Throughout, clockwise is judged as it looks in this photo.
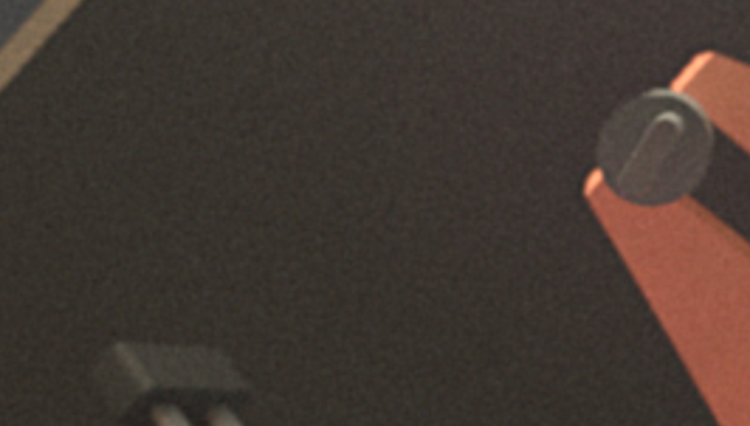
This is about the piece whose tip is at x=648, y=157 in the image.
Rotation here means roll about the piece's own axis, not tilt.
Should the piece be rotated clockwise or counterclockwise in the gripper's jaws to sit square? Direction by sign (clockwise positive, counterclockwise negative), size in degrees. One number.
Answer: 10
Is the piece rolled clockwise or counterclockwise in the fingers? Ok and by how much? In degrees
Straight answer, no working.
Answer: 10° counterclockwise
